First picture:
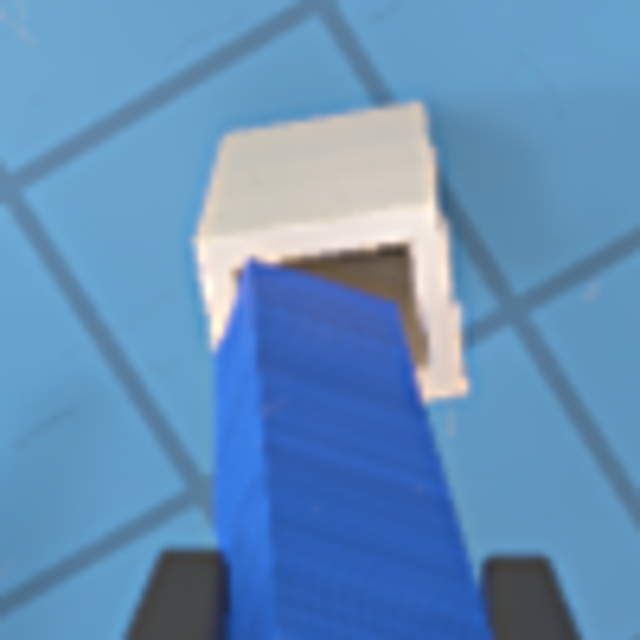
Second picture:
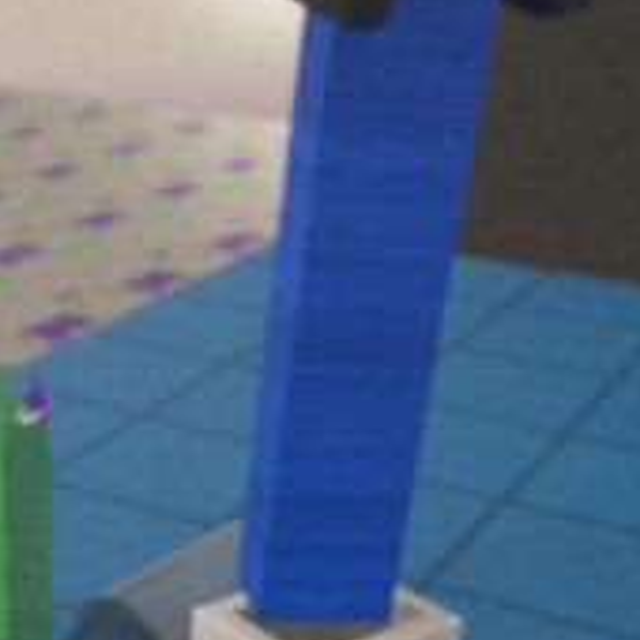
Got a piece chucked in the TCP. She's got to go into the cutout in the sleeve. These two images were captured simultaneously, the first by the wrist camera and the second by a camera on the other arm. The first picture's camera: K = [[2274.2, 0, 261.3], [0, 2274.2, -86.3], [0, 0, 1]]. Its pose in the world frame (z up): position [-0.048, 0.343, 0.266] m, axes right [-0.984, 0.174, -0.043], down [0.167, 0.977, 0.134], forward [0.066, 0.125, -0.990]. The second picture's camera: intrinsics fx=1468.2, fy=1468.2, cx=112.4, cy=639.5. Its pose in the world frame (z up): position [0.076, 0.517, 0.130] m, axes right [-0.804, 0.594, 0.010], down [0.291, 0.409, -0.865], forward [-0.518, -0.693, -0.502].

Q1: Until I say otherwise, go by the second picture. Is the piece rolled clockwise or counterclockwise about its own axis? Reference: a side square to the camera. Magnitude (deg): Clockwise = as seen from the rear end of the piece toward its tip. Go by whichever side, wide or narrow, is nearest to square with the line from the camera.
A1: counterclockwise, 18°
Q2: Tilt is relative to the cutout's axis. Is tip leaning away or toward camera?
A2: toward
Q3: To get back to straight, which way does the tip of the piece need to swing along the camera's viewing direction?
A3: Away from the camera
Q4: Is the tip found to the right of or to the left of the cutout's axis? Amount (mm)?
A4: left, 2 mm
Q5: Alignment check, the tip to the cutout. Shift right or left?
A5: right
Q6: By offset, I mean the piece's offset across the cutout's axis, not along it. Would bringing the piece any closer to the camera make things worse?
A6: Yes
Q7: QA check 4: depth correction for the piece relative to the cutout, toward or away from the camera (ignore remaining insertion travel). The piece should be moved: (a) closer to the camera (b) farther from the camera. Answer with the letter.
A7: b
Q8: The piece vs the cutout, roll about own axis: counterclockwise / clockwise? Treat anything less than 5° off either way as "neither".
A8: clockwise
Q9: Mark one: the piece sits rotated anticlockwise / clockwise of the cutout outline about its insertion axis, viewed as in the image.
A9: clockwise
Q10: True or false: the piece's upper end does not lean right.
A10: false
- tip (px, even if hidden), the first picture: (304, 328)
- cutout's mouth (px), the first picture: (332, 318)
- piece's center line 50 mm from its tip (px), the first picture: (333, 525)
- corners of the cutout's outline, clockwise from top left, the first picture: (234, 268), (407, 241), (429, 367), (257, 394)
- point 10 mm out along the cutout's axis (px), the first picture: (330, 350)
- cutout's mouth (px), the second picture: (327, 612)
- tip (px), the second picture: (311, 603)
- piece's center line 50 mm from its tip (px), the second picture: (376, 151)
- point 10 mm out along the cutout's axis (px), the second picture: (334, 535)
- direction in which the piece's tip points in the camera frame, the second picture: [-0.07, 0.88, 0.46]
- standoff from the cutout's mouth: 2 mm
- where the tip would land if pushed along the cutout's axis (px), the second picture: (309, 619)
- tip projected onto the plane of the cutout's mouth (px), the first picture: (304, 322)
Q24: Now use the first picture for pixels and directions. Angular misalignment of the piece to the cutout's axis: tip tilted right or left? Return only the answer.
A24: left
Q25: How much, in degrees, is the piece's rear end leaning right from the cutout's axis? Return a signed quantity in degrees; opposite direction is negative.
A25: +4
